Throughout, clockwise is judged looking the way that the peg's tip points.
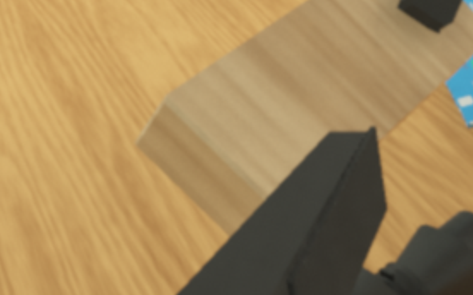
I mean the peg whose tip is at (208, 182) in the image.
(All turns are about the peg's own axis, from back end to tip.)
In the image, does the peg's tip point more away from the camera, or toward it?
toward
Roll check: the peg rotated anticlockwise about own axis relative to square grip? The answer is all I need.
no
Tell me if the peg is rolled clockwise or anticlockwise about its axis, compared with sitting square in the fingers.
clockwise
